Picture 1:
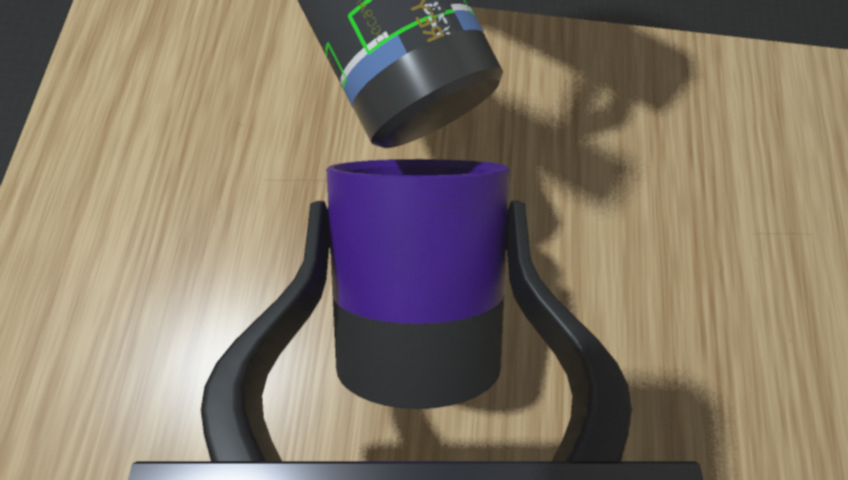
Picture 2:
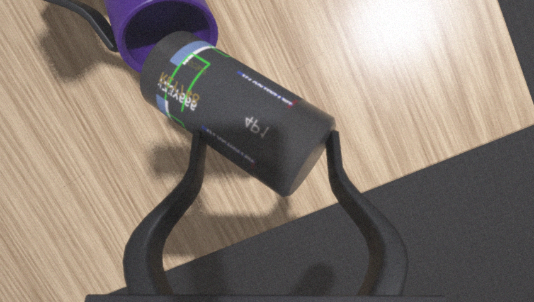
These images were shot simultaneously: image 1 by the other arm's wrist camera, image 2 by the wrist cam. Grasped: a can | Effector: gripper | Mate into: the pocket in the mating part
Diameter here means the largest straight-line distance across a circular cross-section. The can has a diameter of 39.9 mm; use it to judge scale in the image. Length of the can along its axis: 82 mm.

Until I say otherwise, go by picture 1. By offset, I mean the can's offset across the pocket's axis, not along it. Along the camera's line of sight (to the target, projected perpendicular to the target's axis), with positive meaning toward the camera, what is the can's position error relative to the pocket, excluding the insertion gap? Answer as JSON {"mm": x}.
{"mm": -1.0}
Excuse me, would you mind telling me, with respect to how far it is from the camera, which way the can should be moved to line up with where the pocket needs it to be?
Nearer the camera
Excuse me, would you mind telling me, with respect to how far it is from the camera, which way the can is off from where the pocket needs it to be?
Too far from the camera
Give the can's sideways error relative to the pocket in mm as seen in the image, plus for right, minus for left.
+5.9 mm
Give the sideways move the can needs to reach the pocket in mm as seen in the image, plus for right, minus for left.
-5.9 mm
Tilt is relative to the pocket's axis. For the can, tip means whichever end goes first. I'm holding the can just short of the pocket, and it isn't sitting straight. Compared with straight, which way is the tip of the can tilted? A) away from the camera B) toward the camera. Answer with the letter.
B
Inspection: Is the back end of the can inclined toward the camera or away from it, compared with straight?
The back end is inclined 12.6° away from the camera.
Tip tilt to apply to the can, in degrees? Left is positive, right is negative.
+27.4°
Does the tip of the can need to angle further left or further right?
Further left
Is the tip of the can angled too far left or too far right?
Too far right
